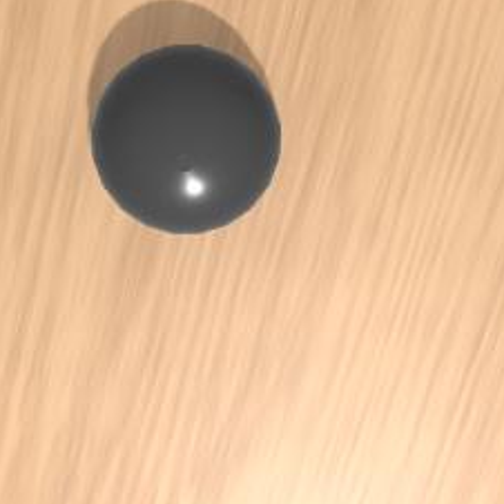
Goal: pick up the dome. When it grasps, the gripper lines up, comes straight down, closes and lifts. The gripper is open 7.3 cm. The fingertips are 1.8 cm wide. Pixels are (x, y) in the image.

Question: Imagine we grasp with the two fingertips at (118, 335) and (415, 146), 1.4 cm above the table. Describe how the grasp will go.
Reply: The fingers miss it, and close on air.
